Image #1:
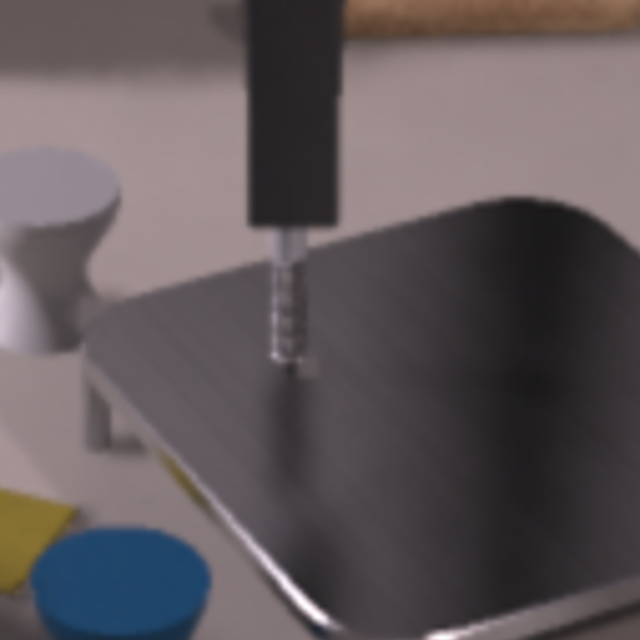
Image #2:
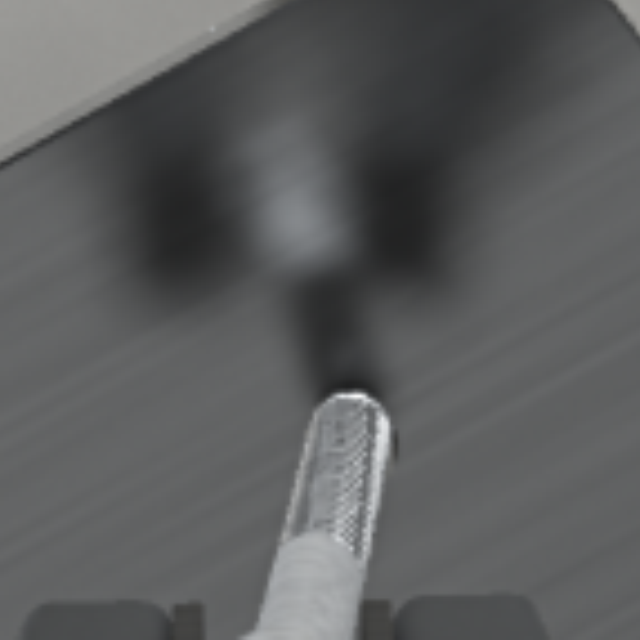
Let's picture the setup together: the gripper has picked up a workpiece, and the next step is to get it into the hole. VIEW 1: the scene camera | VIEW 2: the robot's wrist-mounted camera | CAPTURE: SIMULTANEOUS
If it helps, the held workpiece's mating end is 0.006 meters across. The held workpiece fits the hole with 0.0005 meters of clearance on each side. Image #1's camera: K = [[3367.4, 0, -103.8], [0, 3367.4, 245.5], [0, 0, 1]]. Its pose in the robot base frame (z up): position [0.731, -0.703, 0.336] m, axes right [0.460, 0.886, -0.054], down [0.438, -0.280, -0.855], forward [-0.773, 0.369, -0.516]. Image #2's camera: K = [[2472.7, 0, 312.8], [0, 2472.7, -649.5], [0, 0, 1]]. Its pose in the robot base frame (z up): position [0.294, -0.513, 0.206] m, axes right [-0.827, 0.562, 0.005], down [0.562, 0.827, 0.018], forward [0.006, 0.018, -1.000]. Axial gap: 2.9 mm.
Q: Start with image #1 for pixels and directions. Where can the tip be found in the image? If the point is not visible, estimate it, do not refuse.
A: (289, 351)

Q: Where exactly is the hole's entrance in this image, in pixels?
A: (304, 366)

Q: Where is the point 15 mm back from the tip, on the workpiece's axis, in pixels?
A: (289, 281)

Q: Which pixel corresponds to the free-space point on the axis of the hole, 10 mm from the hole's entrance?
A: (305, 316)

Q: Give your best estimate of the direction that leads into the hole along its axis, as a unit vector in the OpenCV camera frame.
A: [0.05, 0.85, 0.52]

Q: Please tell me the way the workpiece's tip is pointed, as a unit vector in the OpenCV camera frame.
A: [0.08, 0.78, 0.62]

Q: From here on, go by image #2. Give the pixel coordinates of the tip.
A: (351, 431)

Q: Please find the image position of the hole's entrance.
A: (351, 447)

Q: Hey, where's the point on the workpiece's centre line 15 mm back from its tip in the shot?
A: (328, 531)

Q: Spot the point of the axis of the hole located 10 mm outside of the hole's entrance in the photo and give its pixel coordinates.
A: (353, 514)

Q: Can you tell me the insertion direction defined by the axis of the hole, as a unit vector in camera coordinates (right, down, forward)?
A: [-0.01, -0.02, 1.00]

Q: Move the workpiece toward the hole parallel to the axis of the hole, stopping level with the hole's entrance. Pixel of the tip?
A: (351, 413)

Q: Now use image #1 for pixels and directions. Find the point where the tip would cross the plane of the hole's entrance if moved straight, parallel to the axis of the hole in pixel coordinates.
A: (289, 366)

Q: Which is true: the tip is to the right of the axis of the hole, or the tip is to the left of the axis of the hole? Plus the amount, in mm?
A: left, 2.6 mm

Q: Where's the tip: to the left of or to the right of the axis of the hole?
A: left

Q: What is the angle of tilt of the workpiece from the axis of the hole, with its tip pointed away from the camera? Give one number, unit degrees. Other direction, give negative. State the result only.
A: 7

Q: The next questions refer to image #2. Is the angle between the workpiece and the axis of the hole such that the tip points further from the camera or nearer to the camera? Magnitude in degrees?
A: further, 1°
